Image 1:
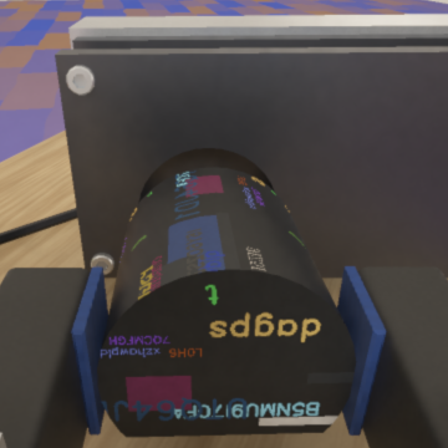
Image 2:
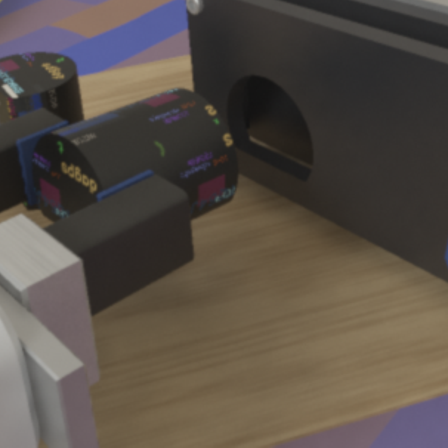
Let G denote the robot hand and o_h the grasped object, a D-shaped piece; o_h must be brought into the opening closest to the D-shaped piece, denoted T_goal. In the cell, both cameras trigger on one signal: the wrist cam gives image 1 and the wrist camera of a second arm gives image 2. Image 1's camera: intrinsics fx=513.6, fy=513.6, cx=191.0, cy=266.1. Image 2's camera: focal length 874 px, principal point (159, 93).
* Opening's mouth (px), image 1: (207, 215)
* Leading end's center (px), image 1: (210, 250)
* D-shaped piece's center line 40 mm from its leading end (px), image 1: (225, 371)
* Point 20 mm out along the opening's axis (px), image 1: (209, 253)
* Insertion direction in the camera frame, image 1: [0.01, -0.53, 0.85]
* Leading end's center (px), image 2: (193, 150)
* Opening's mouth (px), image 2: (267, 133)
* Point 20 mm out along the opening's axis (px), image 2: (218, 157)
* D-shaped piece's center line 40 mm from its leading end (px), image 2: (77, 198)
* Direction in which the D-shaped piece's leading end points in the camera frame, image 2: [0.77, -0.28, 0.57]
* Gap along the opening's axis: 29.2 mm
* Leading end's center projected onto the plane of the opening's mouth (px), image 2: (267, 115)
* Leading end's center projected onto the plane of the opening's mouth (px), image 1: (208, 194)
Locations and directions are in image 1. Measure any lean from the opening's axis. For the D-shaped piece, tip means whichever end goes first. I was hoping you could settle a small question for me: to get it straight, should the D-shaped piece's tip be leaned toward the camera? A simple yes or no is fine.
Yes
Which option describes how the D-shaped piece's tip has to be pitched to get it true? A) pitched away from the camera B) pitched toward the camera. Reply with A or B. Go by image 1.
B
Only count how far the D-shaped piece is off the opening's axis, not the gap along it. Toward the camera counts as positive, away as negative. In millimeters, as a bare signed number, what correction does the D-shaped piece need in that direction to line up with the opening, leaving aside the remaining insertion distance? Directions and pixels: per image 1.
-6.2
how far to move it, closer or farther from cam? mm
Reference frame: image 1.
farther, 6.2 mm
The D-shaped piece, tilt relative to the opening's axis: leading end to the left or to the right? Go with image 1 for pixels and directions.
Left
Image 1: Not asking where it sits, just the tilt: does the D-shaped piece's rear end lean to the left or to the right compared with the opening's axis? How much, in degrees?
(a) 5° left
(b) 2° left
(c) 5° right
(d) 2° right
d
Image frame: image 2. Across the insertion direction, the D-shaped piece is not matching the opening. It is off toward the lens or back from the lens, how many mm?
Toward the lens, 3.7 mm.
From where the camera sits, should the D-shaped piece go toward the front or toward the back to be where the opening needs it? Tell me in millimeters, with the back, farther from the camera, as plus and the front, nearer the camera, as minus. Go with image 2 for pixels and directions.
+3.7 mm
